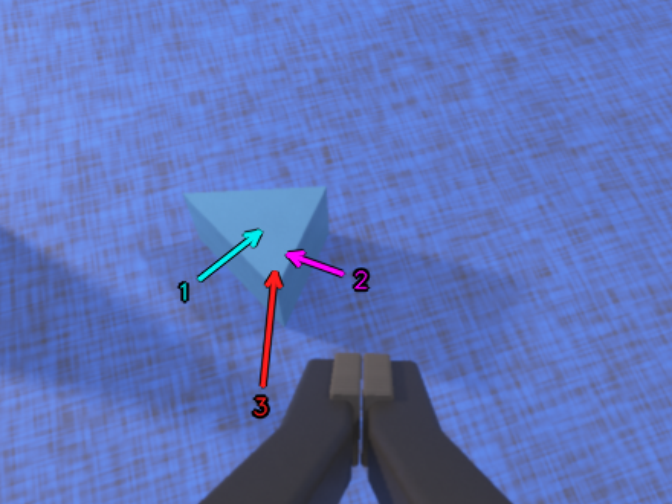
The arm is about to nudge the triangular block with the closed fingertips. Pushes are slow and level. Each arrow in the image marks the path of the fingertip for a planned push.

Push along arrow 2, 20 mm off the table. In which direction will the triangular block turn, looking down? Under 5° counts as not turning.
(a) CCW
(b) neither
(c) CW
b
